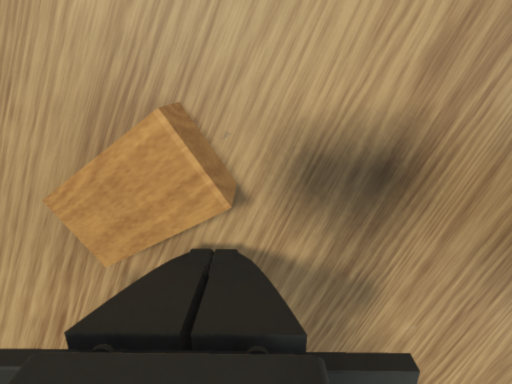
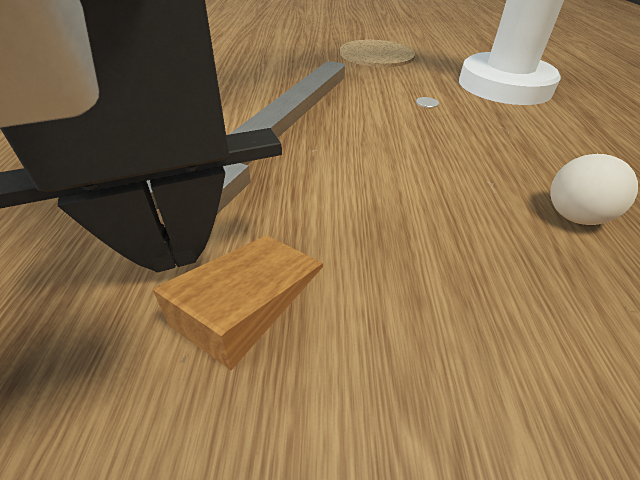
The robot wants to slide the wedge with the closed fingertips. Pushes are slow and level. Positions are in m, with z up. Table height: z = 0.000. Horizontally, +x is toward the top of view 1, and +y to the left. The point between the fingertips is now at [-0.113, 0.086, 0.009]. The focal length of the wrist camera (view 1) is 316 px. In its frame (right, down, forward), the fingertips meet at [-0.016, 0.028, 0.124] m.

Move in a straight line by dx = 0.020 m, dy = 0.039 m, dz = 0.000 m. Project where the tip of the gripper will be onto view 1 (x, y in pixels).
[108, 216]

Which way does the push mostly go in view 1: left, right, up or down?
left

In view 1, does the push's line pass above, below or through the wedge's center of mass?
Below it

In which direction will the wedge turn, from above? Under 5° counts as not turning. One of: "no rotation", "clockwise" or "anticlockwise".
clockwise
